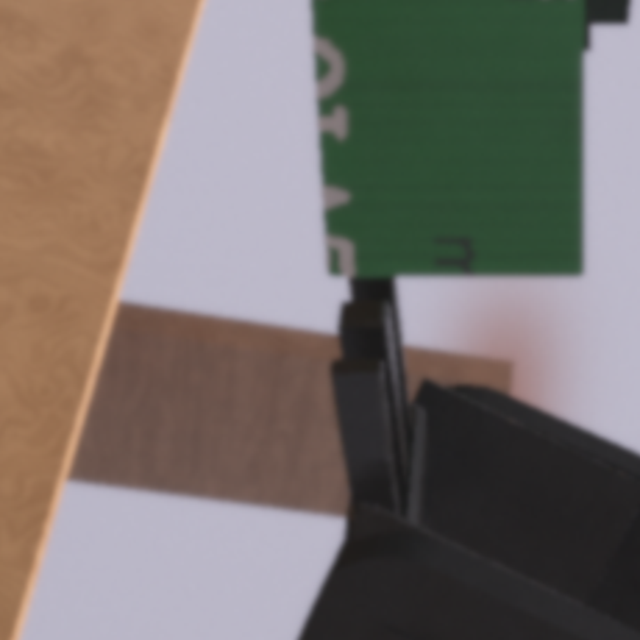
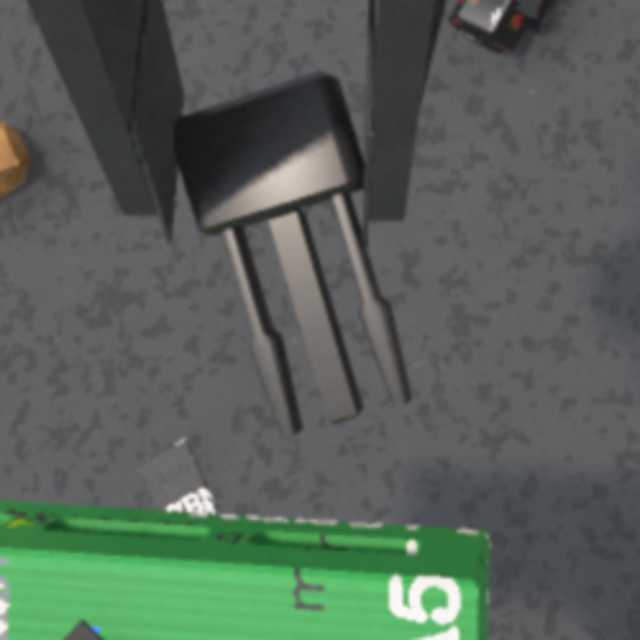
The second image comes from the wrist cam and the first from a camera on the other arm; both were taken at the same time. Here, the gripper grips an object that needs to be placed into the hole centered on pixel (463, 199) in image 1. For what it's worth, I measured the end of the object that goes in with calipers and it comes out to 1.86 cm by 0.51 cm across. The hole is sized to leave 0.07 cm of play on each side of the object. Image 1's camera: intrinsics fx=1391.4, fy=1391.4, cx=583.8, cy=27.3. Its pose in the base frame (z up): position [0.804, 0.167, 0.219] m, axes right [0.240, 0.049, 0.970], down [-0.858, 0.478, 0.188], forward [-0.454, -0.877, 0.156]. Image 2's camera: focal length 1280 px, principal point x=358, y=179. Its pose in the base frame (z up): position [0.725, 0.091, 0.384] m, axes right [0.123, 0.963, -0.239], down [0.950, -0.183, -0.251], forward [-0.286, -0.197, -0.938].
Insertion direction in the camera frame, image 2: [-0.02, 1.00, -0.02]
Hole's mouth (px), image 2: x=335, y=542
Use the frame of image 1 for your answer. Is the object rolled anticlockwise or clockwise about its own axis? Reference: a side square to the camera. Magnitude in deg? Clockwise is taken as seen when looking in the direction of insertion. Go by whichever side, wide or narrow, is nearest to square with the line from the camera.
Anticlockwise, 11.0°
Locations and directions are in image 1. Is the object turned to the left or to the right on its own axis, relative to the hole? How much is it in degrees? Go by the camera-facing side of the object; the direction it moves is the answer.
Right, 1.8°
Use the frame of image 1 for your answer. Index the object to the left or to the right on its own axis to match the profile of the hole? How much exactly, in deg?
Left, 1.8°
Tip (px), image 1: x=363, y=310
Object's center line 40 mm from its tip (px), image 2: x=257, y=117
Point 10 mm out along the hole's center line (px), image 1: x=465, y=289
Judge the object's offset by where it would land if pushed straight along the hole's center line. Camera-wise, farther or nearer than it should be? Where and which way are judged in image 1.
Farther
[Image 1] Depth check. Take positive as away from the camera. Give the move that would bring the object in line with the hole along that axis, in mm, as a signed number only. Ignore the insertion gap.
-2.1
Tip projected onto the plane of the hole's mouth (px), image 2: x=345, y=520
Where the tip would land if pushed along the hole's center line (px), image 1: x=357, y=196
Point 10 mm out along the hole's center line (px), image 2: x=337, y=457
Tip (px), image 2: x=347, y=418
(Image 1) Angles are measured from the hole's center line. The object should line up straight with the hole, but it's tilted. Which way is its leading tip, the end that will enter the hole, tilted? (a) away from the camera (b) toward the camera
b
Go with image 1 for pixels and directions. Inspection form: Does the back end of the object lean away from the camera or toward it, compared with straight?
The back end leans 18.2° away from the camera.
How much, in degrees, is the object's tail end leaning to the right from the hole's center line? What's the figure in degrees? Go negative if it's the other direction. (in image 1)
2.4
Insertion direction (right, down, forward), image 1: [0.00, -0.96, -0.29]
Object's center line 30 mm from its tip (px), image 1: x=386, y=490
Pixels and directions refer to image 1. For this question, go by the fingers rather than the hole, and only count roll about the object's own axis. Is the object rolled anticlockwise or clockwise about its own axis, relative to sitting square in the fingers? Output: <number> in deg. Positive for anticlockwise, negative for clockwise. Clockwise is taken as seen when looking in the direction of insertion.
-11.3
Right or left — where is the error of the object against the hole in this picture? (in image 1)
Left
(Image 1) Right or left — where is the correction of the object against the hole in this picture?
Right
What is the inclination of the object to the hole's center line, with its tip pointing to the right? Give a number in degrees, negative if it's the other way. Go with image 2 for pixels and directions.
18.1
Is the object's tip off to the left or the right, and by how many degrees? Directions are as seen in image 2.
The right, 18.1°
